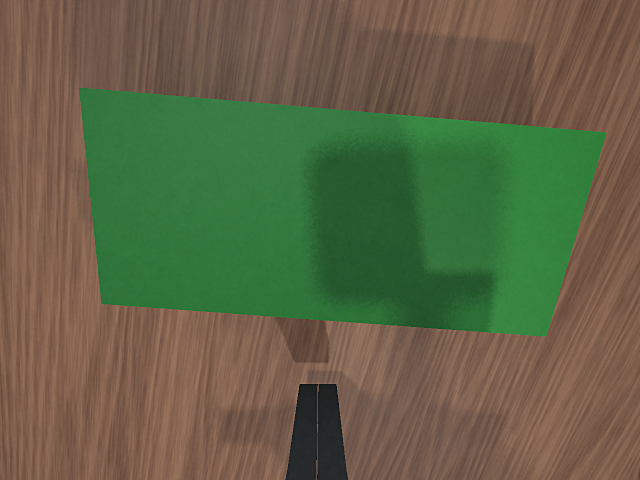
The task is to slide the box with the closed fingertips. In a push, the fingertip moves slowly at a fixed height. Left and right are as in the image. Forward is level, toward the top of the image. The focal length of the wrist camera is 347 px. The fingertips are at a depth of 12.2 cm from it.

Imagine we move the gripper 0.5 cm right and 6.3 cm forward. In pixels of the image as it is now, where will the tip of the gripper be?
(332, 217)

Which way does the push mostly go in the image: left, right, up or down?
up

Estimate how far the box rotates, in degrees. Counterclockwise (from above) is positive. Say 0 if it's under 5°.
0
